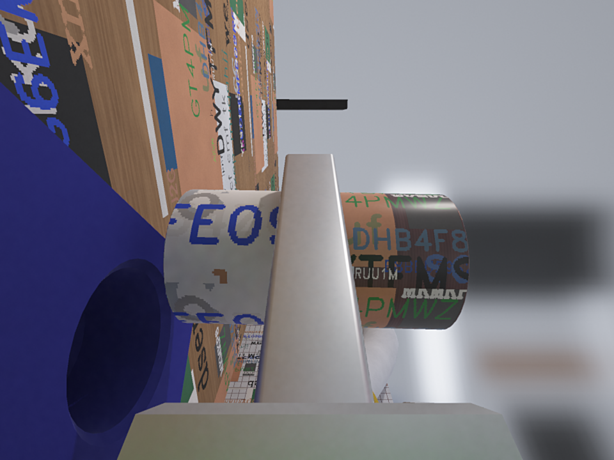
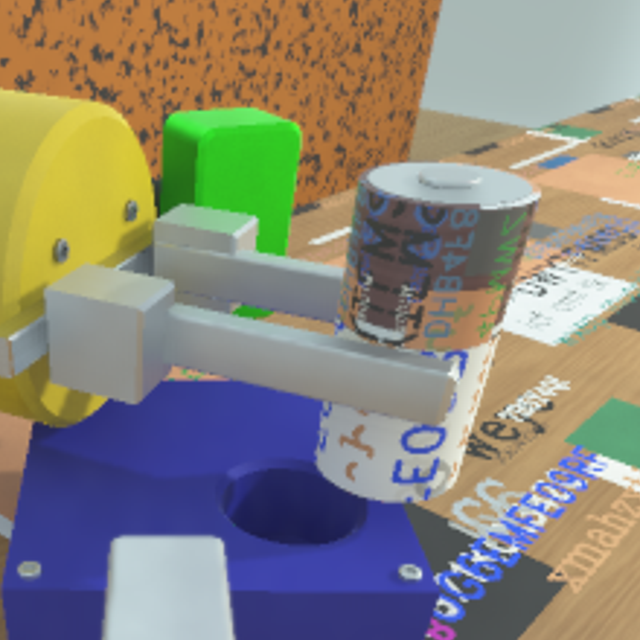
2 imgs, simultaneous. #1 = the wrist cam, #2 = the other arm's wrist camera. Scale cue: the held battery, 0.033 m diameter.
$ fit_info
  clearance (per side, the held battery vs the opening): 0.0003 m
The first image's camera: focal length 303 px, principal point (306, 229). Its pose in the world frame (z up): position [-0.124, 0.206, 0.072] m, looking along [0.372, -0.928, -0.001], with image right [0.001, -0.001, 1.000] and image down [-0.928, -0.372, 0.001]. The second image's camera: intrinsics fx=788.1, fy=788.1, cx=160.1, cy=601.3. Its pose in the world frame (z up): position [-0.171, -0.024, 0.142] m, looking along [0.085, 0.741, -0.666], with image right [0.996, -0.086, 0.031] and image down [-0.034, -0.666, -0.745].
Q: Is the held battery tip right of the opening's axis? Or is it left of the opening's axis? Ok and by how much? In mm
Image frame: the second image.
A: right, 20 mm
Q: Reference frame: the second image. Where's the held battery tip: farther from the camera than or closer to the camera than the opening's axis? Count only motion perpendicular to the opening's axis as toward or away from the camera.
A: farther
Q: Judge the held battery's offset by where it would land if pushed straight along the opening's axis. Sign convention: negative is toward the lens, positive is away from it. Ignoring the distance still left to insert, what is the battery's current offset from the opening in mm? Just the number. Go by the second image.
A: 6
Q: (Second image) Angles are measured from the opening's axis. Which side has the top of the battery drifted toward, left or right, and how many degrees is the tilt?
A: Left, 2°
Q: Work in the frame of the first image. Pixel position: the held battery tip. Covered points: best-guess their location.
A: (194, 254)
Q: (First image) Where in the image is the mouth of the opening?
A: (133, 343)
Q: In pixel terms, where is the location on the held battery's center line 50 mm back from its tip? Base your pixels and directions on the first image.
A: (392, 259)
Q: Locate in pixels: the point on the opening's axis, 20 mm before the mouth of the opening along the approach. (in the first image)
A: (222, 343)
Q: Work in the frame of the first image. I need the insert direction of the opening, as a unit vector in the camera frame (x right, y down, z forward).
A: [-1.00, 0.00, 0.00]
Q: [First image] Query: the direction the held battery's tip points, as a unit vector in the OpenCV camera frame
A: [-1.00, -0.02, 0.02]
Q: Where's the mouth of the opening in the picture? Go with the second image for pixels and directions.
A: (290, 498)
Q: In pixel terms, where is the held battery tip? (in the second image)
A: (385, 464)
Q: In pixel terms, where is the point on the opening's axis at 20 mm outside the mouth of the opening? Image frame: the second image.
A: (303, 425)
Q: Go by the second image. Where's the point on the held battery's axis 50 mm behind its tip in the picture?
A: (434, 243)
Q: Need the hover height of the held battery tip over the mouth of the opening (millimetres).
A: 10 mm
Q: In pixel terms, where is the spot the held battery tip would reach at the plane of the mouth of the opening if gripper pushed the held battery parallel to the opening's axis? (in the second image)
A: (375, 499)
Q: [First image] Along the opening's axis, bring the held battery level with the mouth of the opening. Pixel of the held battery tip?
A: (153, 254)
